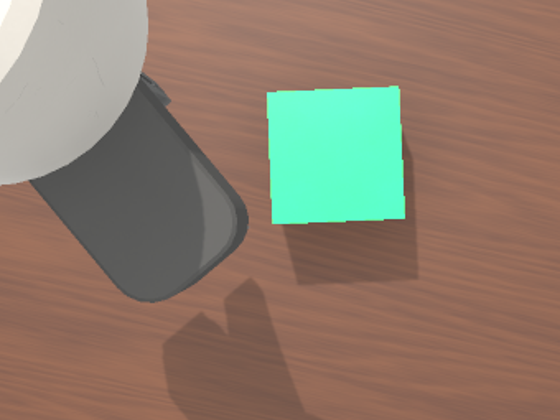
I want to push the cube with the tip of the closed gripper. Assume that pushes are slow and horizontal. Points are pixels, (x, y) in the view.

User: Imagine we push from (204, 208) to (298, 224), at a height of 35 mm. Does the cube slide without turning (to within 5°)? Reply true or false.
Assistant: false
